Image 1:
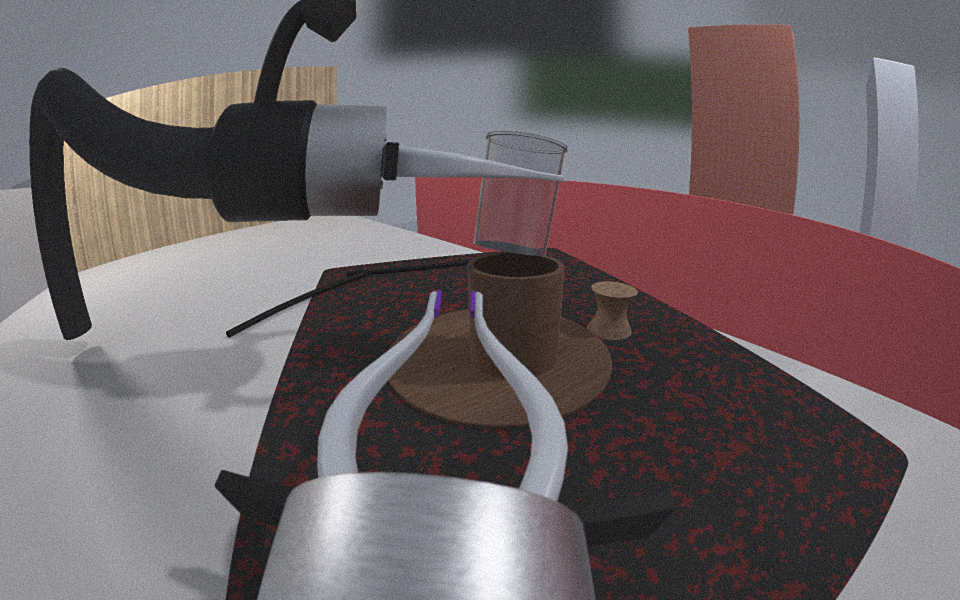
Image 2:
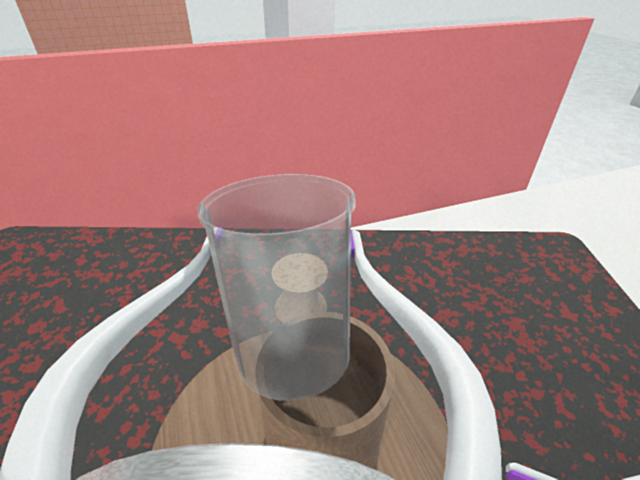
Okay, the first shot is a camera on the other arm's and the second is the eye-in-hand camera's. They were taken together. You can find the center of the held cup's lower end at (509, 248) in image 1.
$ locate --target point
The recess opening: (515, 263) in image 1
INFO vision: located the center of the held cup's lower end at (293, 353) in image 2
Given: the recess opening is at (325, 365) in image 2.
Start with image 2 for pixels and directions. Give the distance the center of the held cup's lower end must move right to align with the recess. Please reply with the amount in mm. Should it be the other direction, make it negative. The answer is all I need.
+14.2
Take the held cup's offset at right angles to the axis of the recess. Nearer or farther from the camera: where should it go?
nearer
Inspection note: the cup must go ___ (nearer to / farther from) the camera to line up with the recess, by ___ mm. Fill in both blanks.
Nearer to, 1.6 mm
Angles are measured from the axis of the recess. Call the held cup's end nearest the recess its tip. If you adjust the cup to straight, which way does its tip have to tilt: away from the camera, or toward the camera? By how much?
Away from the camera, 11 degrees
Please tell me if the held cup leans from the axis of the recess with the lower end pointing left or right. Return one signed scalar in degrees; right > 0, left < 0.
+3
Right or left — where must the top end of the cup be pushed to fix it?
It must be pushed to the right.
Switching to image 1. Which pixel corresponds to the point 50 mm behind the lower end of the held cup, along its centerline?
(521, 176)
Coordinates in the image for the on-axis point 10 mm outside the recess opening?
(516, 249)
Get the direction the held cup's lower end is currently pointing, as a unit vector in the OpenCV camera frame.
[-0.15, 0.96, 0.25]
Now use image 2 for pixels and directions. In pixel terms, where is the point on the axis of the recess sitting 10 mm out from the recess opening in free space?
(325, 352)
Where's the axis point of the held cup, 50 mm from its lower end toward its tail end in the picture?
(283, 257)
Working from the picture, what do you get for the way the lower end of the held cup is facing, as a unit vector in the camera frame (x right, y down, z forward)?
[0.05, 0.89, 0.46]
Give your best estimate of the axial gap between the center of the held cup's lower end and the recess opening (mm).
7.4 mm
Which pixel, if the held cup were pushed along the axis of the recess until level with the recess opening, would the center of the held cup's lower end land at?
(294, 363)
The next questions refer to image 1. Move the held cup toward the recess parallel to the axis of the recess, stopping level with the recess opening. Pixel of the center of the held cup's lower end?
(509, 258)
